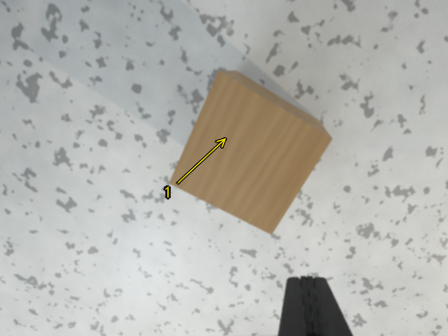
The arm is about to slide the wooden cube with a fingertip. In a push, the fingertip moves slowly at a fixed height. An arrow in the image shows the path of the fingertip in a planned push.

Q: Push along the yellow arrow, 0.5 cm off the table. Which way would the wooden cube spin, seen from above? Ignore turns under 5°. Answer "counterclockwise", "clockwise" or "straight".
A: clockwise
